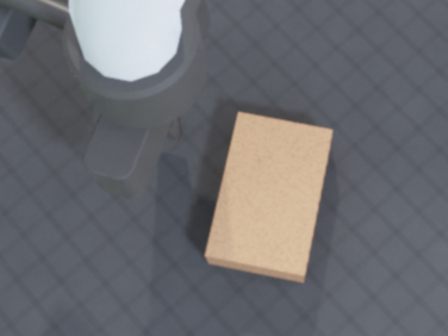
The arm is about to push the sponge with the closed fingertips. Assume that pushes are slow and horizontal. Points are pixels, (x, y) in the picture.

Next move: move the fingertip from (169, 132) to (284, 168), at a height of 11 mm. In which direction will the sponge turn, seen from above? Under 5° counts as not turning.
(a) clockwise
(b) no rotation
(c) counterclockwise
a
